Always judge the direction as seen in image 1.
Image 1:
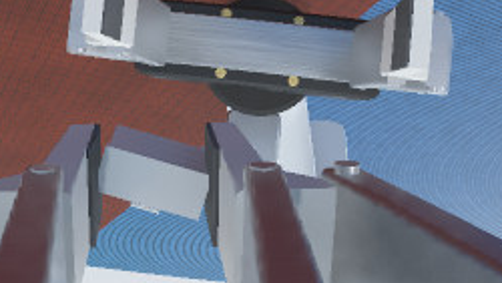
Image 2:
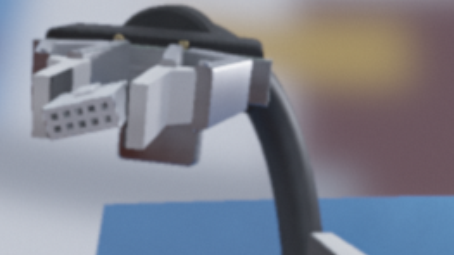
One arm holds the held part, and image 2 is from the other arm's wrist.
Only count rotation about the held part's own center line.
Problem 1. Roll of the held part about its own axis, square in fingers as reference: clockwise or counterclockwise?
Clockwise
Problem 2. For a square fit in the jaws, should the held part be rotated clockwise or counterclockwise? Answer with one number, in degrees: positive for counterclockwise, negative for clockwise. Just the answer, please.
+17
